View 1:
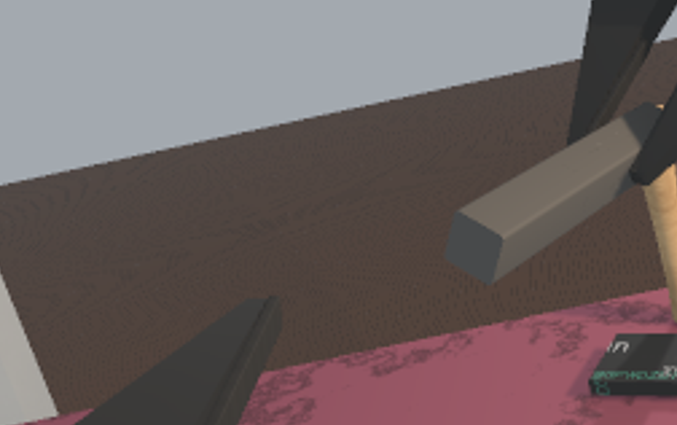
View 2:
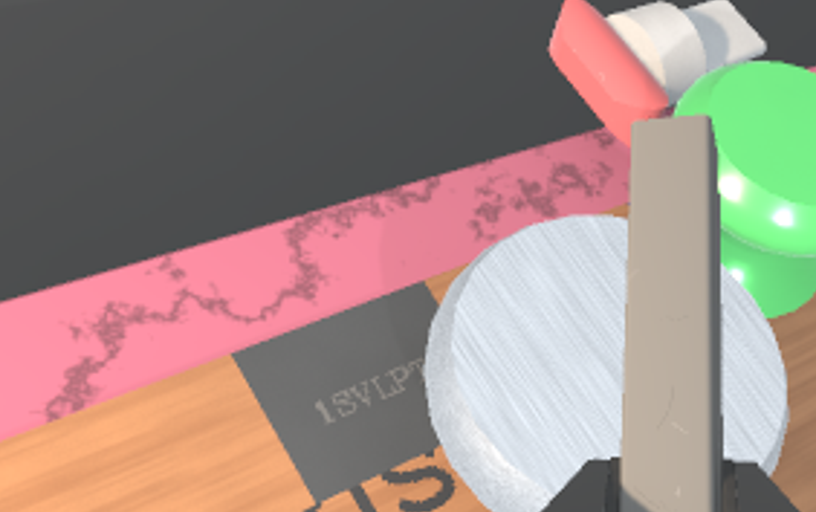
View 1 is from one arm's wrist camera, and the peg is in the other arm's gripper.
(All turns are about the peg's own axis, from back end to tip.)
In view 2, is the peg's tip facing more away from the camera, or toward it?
away
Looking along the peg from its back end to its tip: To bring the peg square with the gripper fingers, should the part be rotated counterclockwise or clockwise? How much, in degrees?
clockwise, 9 deg
